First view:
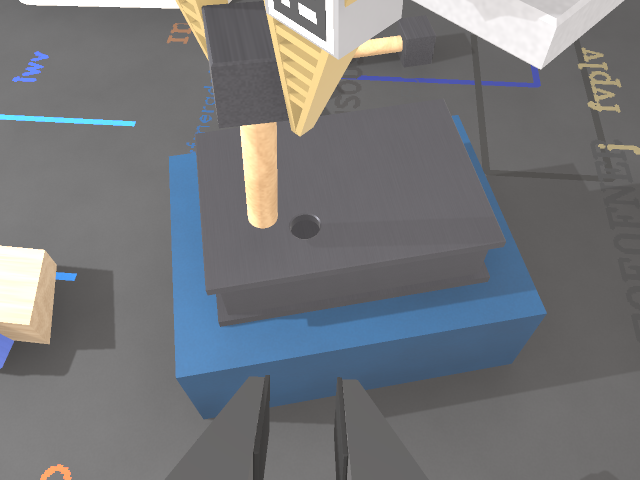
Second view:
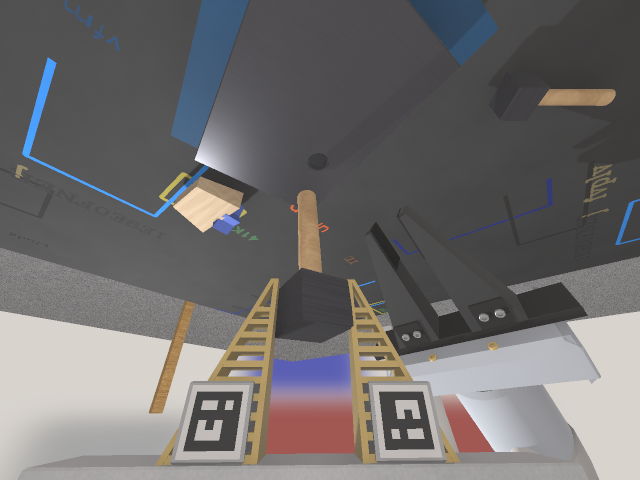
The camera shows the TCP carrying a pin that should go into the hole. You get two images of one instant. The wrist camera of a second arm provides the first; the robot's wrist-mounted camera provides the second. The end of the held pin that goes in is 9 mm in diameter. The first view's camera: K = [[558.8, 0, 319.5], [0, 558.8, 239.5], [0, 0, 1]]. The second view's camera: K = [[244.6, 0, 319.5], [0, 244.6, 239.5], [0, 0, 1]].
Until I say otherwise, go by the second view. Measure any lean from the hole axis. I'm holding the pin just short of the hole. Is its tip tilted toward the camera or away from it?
Away from the camera.
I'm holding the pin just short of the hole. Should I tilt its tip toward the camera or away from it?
Toward the camera.
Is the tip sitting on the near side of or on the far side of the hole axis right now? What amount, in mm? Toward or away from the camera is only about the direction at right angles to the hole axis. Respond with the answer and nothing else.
Far side, 12 mm
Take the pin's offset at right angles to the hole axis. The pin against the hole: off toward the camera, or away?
away
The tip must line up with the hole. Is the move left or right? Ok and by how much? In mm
Right, 5 mm
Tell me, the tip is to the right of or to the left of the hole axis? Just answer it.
Left
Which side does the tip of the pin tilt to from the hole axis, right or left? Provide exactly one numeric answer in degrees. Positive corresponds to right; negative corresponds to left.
-4
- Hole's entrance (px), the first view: [305, 225]
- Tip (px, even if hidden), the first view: [262, 217]
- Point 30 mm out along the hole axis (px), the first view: [300, 163]
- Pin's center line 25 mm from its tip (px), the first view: [260, 162]
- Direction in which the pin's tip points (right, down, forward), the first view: [-0.06, 0.55, 0.83]
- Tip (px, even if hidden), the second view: [306, 196]
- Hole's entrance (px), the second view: [318, 162]
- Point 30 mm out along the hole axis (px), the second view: [318, 209]
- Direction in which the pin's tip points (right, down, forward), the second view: [-0.07, -0.79, 0.61]
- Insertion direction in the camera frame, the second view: [0.00, -0.82, 0.57]
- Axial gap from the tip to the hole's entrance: 11 mm
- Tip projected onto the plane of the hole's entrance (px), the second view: [307, 181]
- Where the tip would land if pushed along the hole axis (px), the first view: [266, 237]
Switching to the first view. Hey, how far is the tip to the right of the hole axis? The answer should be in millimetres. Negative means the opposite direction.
-13
